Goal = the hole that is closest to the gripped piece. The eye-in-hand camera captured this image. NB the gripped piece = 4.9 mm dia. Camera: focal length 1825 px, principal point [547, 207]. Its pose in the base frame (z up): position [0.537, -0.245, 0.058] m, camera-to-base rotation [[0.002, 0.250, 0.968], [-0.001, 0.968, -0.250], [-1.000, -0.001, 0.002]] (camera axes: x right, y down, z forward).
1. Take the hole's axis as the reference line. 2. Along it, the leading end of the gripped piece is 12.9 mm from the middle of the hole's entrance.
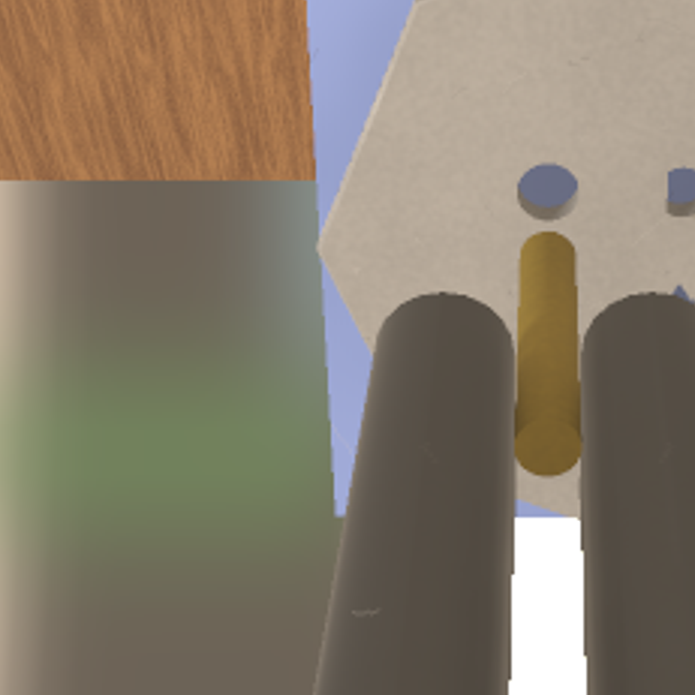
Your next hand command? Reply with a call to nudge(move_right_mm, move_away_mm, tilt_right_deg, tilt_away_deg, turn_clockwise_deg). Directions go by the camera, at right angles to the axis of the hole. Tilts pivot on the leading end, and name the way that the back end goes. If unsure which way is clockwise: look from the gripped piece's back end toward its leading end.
nudge(0.0, -0.4, 0, 0, 0)

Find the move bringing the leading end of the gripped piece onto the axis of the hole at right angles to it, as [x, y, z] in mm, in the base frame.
[-0.3, -0.3, 0.0]

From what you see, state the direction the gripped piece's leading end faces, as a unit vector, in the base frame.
[0.78, -0.63, 0.00]
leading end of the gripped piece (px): [547, 256]
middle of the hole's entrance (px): [548, 192]
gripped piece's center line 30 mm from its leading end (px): [547, 437]
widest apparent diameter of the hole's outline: 62 px
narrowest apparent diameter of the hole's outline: 57 px
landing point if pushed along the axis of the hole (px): [548, 196]
